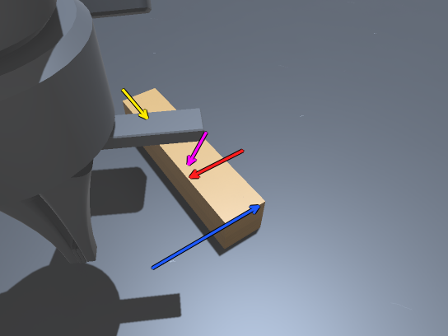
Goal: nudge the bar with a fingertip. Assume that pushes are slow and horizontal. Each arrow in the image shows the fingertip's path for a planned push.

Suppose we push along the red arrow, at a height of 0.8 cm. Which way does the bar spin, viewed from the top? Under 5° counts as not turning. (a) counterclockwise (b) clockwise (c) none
b
